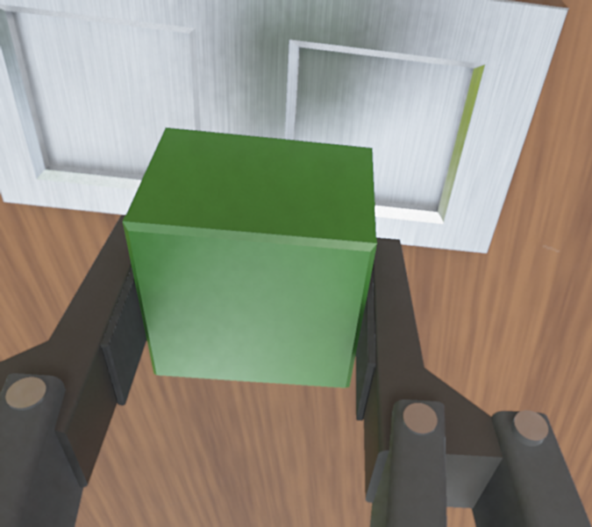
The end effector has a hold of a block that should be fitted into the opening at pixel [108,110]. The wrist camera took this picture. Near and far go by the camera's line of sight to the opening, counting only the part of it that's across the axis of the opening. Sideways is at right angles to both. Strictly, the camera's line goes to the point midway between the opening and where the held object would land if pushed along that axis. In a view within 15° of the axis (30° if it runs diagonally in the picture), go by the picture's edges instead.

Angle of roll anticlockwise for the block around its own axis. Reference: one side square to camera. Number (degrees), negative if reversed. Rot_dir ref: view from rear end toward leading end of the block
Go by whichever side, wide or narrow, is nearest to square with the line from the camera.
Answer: 6

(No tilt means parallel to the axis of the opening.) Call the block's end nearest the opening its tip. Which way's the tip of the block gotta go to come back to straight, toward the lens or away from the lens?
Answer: Away

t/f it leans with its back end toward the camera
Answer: false

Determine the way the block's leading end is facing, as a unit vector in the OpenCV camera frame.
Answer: [0.00, -0.69, 0.73]

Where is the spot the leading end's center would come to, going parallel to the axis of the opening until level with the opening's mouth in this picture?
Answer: (287, 136)

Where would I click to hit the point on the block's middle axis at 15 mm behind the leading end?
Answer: (260, 265)

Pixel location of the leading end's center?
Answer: (269, 214)

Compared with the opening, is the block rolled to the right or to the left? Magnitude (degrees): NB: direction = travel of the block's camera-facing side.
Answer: 0°

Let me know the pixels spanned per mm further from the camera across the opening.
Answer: 3.5

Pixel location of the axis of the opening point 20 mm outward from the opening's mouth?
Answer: (76, 149)

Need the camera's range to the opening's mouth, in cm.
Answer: 15.8 cm

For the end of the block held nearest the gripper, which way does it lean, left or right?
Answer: right

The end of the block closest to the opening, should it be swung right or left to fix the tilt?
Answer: It should be swung right.

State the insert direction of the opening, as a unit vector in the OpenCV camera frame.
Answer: [0.03, -0.63, 0.77]
